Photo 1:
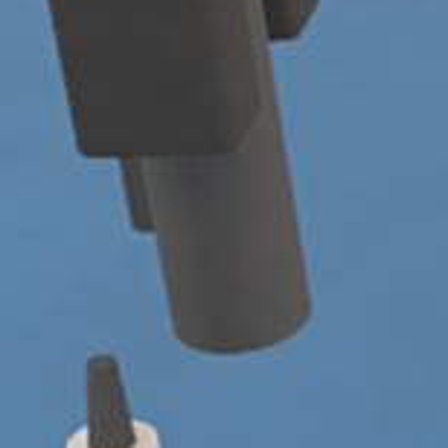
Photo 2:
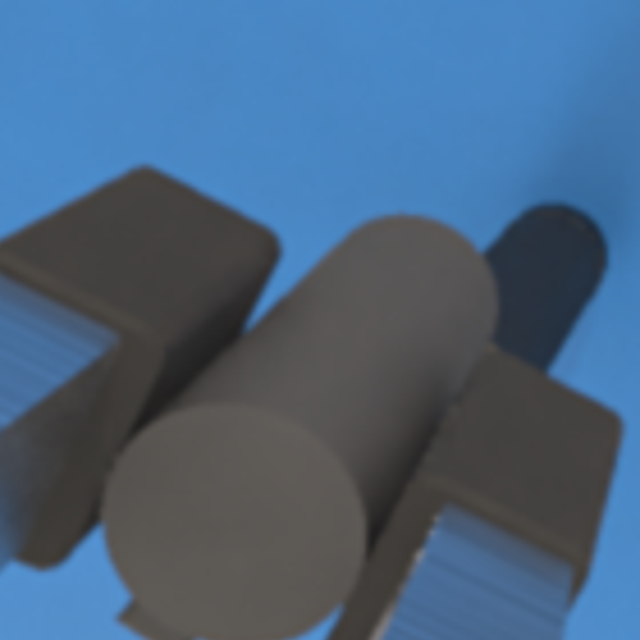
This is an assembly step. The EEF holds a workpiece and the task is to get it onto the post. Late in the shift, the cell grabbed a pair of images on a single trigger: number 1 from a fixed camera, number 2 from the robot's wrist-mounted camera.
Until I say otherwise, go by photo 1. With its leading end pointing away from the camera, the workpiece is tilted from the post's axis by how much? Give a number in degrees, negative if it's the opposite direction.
1.2
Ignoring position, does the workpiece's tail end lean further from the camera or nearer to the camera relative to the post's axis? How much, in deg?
nearer, 1.2°
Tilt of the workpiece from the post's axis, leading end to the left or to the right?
right
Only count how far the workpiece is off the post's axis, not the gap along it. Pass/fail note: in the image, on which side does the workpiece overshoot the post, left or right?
Right
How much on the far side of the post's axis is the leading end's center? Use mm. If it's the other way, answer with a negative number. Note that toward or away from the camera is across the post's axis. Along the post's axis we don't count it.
0.1
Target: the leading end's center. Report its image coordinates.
[243, 320]
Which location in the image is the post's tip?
[101, 361]
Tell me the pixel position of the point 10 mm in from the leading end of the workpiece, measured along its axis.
[226, 228]
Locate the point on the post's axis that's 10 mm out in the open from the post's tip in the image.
[88, 267]
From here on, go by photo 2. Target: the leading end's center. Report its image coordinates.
[409, 299]
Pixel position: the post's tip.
[392, 464]
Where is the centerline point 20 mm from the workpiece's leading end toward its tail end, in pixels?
[354, 371]
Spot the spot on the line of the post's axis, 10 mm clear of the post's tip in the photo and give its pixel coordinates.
[365, 499]
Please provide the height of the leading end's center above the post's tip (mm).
2.4 mm
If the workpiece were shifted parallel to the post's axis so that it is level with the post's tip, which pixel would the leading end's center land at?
[415, 294]
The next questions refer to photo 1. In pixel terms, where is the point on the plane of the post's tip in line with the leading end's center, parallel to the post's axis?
[245, 342]
